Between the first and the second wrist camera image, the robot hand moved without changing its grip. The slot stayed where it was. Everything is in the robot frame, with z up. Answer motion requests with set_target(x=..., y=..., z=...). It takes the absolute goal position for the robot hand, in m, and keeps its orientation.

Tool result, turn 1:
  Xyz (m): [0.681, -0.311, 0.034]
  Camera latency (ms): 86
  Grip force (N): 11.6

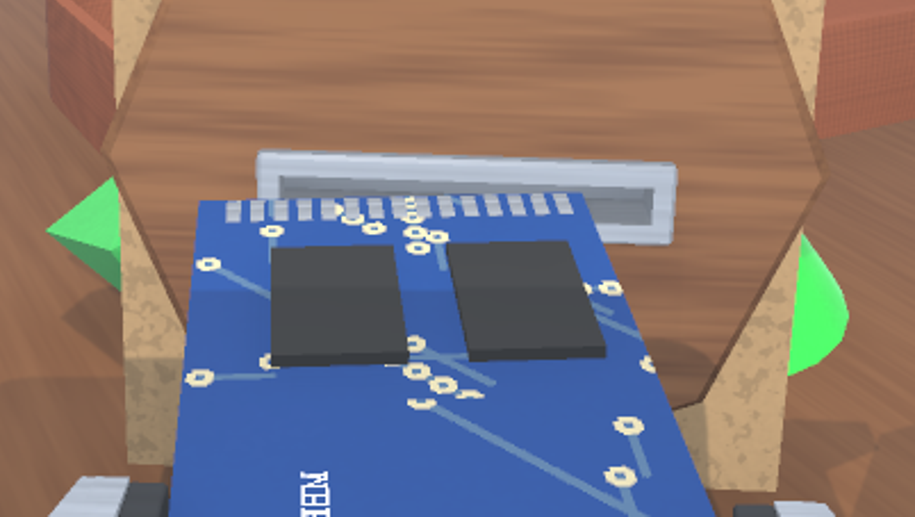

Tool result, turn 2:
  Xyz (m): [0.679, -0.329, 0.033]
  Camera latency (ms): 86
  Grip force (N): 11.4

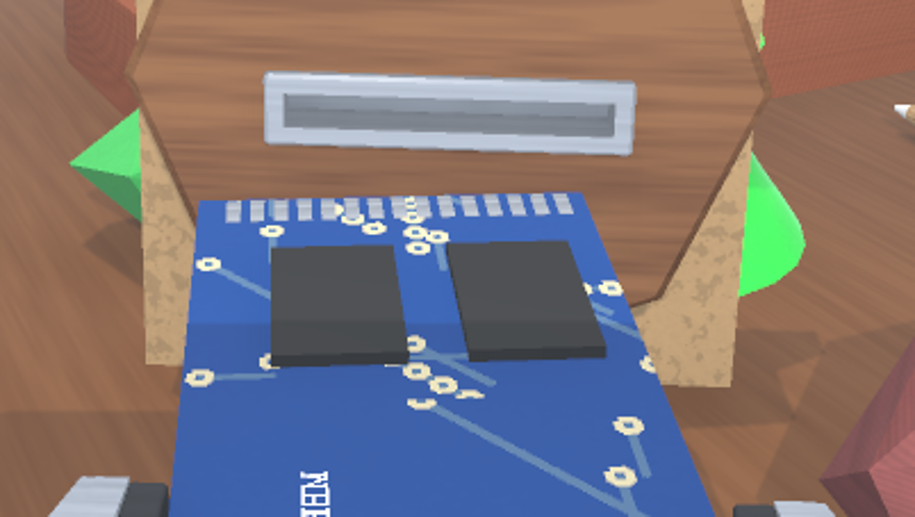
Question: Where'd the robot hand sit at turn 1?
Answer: [0.681, -0.311, 0.034]
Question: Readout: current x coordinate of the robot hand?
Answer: 0.679
